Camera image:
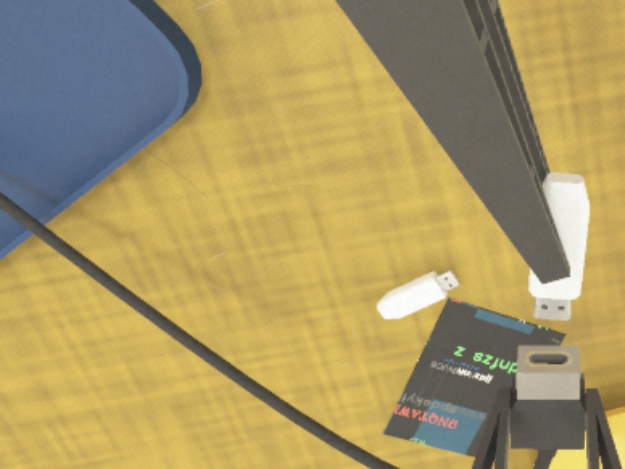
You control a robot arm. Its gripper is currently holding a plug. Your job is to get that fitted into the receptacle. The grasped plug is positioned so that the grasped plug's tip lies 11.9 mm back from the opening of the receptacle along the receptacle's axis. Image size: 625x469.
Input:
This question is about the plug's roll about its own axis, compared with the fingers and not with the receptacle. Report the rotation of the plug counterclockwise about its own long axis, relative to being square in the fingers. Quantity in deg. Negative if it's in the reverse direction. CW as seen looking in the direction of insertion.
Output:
-1

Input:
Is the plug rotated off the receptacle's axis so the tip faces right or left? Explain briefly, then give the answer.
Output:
Tip at (551, 316)
30 mm back along its center line: (563, 194)
If it were straight, that would be at (553, 199)
The difference has a component of 10.1 px right
At about 4.9 px/mm, that's 10.1 / 4.9 = 2.1 mm
Its rear end leans asin(2.1 / 30) = 4° that way, so its tip points left
Answer: Left

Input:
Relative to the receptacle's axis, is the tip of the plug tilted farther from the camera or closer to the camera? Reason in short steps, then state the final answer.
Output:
Tip at (551, 316)
30 mm back along its center line: (563, 194)
If it were straight, that would be at (553, 199)
The difference has a component of 5.7 px farther from the camera
At about 2.48 px/mm, that's 5.7 / 2.48 = 2.3 mm
Its rear end leans asin(2.3 / 30) = 4° that way, so its tip points closer to the camera
Answer: Closer

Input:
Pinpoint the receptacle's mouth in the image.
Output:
(548, 358)

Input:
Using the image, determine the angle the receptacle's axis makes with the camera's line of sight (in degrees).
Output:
46°

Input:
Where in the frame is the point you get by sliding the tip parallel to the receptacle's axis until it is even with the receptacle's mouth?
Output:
(551, 358)
